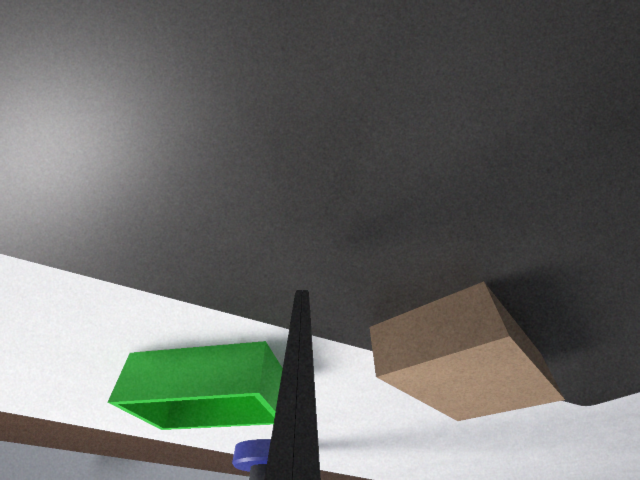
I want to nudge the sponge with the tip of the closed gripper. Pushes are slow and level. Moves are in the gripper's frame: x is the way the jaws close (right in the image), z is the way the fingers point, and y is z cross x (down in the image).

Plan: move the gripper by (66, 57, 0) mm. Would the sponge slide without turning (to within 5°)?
Yes.

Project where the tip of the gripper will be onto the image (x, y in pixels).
(434, 353)

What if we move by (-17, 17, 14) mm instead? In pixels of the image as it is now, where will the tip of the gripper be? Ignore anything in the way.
(271, 288)
